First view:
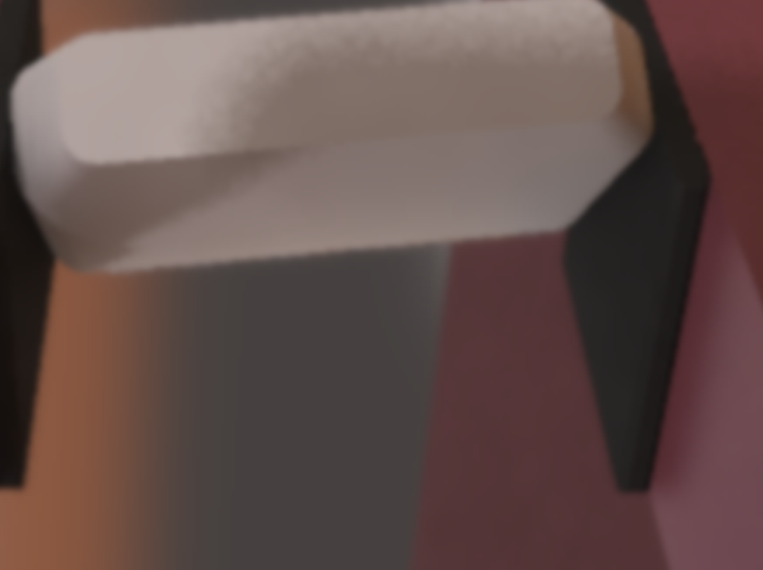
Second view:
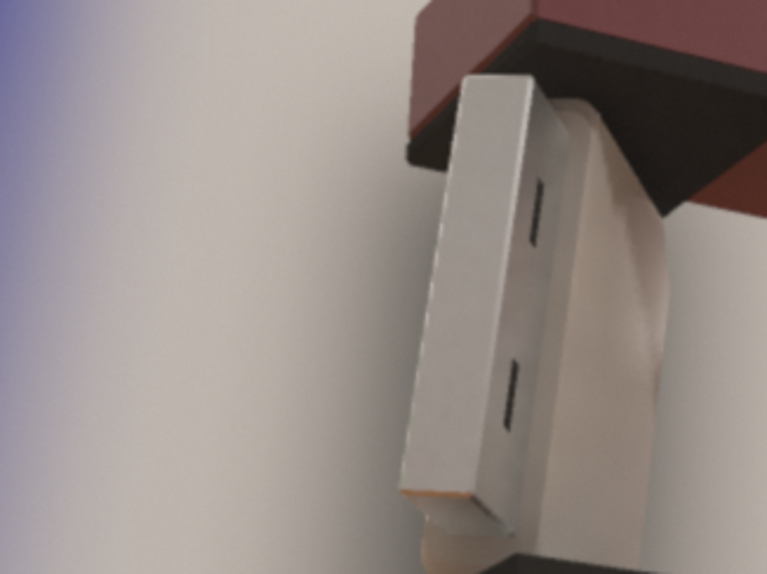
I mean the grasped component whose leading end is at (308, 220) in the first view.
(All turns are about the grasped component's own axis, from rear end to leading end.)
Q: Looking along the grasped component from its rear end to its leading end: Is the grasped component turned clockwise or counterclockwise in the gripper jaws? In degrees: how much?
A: 6° counterclockwise
